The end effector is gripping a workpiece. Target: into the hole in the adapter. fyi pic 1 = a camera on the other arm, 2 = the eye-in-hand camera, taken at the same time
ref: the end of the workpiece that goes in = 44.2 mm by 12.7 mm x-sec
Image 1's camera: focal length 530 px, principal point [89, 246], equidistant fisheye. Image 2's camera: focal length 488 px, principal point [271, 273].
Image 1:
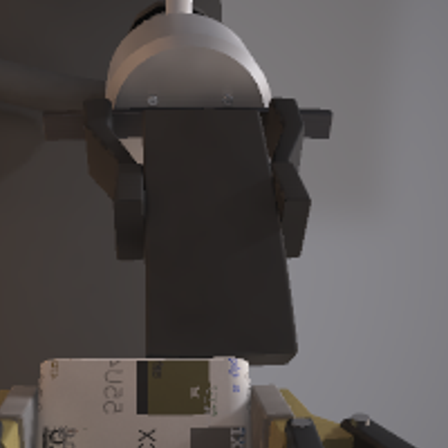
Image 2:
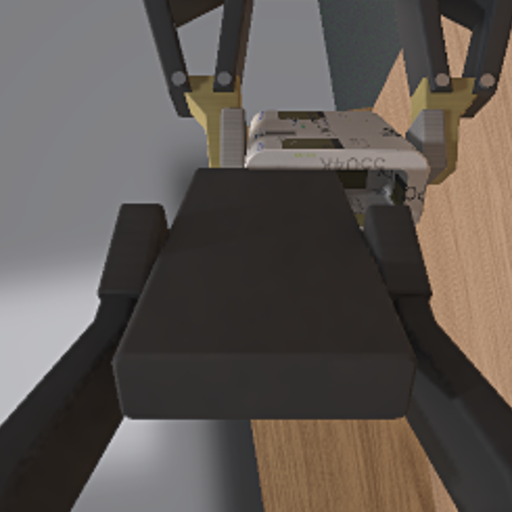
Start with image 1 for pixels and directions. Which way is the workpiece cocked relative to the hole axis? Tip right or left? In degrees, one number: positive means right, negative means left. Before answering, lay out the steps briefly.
Tip at [221, 361]
50 mm back along its center line: [210, 215]
If it were straight, that would be at [210, 214]
The difference has a component of 0.1 px left
At about 2.99 px/mm, that's 0.1 / 2.99 = 0.0 mm
Its tail end leans asin(0.0 / 50) = 0° that way
Final answer: 0
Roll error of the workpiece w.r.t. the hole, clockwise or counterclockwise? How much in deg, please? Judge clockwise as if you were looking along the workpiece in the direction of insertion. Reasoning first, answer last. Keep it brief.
Across its tip, its midline runs from [147, 362] to [292, 359]
Matched to the hole, that would run from [147, 362] to [292, 359]
So it's rolled about 0°
Final answer: 0°
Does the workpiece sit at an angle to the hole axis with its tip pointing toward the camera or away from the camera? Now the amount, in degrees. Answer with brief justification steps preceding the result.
Tip at [221, 361]
50 mm back along its center line: [210, 215]
If it were straight, that would be at [210, 214]
The difference has a component of 0.8 px away from the camera
At about 1.6 px/mm, that's 0.8 / 1.6 = 0.5 mm
Its tail end leans asin(0.5 / 50) = 1° that way, so its tip points toward the camera
Final answer: 1° toward
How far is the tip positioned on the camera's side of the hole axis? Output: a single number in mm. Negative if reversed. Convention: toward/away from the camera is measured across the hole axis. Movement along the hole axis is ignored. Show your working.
Image 1: tip at [221, 361], hole at [145, 371]
Image 2: tip at [265, 187], hole at [334, 191]
Let g be the gap along the axis, d the offset away from image 1's camera, and s the offset to the right in image 1
s ≈ 22.1 mm
In image 1 it looks 2.5 mm out along the axis: 0.97 g - 0.26 d + 0.02 s = 2.5
In image 2 it looks -9.3 mm out along the axis: 0.34 g + 0.83 d - 0.44 s = -9.3
Solving: g = 2.0 mm, d = -0.3 mm
Final answer: 0.3
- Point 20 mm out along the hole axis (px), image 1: [145, 308]
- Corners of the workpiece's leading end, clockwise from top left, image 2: [196, 169], [334, 170], [332, 205], [198, 204]
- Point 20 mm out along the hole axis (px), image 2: [343, 214]
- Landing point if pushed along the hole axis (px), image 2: [265, 185]
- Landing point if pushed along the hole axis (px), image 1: [221, 368]
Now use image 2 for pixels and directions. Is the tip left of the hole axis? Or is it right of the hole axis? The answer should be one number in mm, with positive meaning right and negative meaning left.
-21.1
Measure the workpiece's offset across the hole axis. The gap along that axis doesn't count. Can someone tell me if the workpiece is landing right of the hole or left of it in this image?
It's landing left of it.
